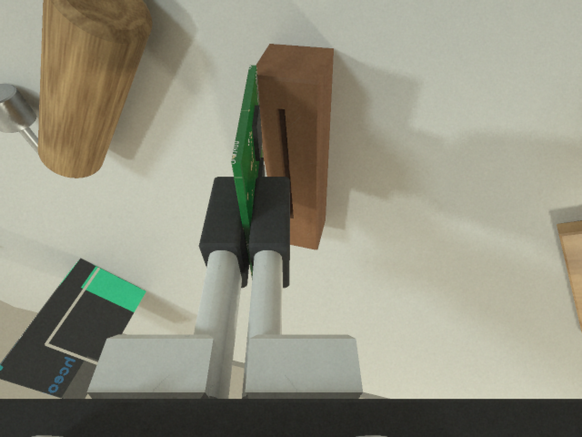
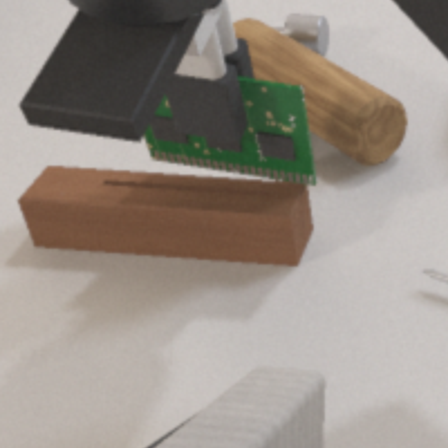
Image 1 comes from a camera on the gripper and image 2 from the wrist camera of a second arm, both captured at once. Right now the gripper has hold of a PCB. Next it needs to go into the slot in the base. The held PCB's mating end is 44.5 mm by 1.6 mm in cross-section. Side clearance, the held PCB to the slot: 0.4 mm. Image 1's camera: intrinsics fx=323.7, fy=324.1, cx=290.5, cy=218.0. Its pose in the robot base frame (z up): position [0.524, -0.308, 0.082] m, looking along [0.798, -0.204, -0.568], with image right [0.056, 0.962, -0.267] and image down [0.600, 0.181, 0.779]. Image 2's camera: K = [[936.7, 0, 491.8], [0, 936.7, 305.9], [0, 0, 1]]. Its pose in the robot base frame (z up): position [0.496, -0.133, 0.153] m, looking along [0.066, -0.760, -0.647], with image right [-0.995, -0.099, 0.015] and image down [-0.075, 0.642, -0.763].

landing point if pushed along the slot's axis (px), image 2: (235, 178)
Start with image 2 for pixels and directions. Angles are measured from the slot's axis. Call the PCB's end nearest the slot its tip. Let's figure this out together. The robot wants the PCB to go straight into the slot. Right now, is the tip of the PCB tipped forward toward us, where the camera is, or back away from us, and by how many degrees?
Back away from us, 16 degrees.
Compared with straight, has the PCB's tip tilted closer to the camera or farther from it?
Farther from the camera.
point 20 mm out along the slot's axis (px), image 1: (266, 225)
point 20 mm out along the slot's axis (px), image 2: (170, 120)
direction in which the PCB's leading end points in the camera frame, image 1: [0.00, -0.76, 0.66]
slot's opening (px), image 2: (186, 187)
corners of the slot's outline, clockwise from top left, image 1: (275, 108), (284, 109), (293, 218), (287, 217)
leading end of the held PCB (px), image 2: (234, 171)
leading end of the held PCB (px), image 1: (260, 146)
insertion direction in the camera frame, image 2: [-0.01, 0.76, 0.65]
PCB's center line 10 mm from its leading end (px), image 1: (257, 170)
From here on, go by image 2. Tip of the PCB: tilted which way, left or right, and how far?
3° to the right
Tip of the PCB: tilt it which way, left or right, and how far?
3° to the left
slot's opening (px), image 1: (286, 173)
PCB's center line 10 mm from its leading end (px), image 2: (227, 145)
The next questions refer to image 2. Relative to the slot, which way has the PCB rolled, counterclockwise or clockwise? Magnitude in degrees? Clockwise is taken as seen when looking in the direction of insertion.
clockwise, 3°
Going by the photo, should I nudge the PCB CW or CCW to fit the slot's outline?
Nudge it 3° CCW.
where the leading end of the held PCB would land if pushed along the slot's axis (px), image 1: (262, 141)
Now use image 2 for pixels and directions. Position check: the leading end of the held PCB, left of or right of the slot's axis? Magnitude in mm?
right, 12.9 mm
